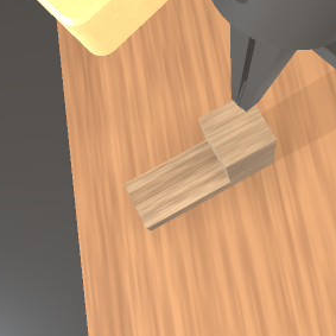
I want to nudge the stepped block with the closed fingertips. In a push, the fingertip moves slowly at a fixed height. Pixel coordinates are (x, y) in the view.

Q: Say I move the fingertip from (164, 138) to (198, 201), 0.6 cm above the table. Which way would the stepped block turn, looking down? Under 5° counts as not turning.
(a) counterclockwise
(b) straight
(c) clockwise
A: a
